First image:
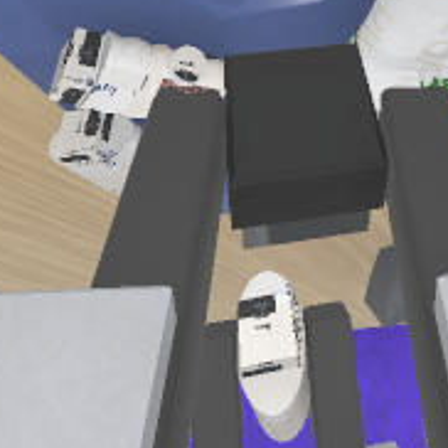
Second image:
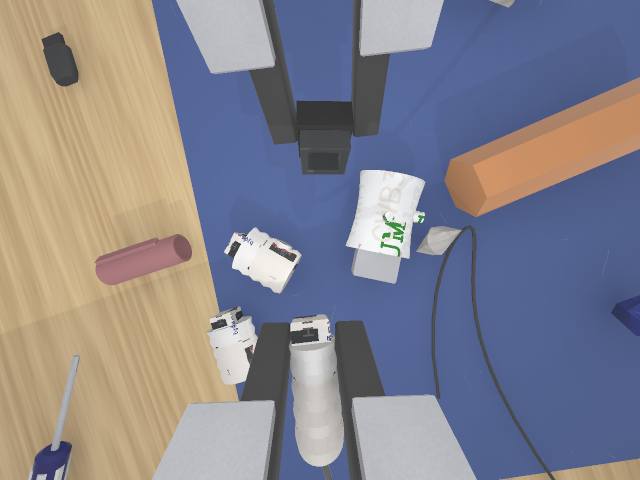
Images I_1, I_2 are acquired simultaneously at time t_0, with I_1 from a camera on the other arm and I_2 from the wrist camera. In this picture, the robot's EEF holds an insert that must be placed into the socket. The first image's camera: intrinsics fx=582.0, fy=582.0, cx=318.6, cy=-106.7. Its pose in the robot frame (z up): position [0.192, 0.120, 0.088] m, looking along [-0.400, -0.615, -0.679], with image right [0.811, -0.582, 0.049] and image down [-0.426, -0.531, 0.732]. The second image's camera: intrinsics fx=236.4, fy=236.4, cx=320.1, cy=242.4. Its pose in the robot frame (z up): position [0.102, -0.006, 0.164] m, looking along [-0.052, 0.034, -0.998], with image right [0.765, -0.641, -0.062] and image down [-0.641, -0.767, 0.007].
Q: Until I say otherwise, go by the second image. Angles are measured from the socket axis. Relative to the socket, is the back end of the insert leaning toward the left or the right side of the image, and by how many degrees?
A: Toward the right side, 5 degrees
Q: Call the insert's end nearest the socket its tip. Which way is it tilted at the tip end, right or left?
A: left
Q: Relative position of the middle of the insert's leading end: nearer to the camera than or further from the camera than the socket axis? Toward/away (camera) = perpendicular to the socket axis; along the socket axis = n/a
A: Further
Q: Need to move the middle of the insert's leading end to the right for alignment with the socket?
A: Yes
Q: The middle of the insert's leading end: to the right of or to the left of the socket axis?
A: Left
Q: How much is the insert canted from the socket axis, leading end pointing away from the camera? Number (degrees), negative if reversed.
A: -3
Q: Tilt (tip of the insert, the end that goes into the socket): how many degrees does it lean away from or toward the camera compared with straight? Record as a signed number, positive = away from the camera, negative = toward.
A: -3°
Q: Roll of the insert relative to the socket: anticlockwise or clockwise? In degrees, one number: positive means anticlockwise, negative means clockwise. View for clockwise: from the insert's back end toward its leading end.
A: 0
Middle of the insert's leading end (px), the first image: [266, 327]
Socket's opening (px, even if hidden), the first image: [298, 181]
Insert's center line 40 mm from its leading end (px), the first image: [279, 370]
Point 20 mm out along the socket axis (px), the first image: [297, 233]
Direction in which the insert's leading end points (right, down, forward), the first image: [-0.05, -0.78, -0.62]
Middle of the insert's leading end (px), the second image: [309, 318]
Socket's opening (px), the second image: [324, 163]
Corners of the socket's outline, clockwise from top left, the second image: [307, 153], [342, 153], [338, 171], [308, 171]
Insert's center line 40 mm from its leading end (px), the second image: [319, 425]
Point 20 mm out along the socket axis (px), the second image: [325, 203]
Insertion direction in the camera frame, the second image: [-0.01, -0.98, 0.22]
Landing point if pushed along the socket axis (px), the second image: [309, 165]
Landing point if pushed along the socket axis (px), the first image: [260, 177]
